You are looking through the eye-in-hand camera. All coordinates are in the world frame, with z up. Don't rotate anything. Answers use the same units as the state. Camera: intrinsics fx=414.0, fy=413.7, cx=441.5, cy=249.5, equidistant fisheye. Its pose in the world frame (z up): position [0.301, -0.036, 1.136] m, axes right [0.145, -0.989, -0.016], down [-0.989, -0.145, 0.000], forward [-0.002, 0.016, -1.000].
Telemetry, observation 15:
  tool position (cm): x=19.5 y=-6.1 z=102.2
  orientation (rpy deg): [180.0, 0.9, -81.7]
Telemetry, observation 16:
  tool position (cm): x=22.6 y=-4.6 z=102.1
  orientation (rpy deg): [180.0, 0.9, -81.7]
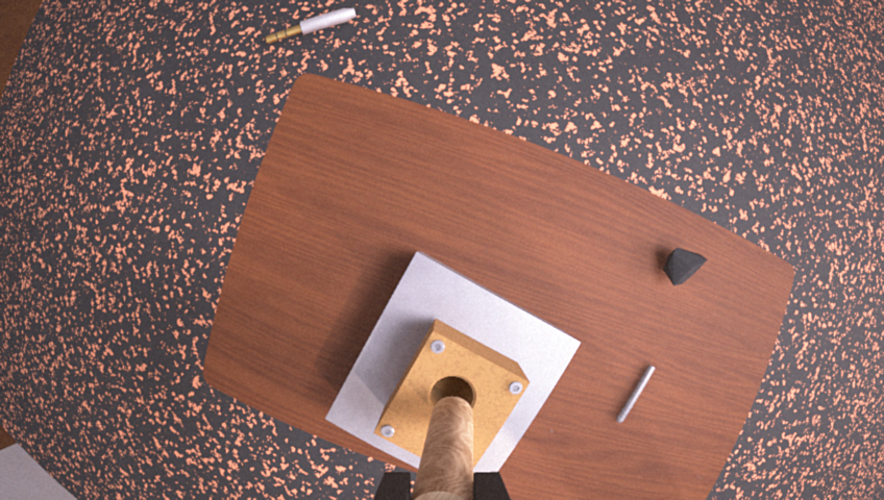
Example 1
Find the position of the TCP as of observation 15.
x=19.5 y=-6.1 z=102.2

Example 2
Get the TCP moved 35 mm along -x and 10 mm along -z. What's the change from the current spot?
x=-3.5 y=0.0 z=-1.0

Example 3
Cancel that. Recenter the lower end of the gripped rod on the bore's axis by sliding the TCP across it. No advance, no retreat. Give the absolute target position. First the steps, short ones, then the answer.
Now at x=22.6 y=-4.6 z=102.1
Move by x=0.5 y=0.1 z=0.0
x: 22.6 + 0.5 = 23.1
y: -4.6 + 0.1 = -4.5
z: 102.1 + 0.0 = 102.1
Final answer: x=23.1 y=-4.5 z=102.1
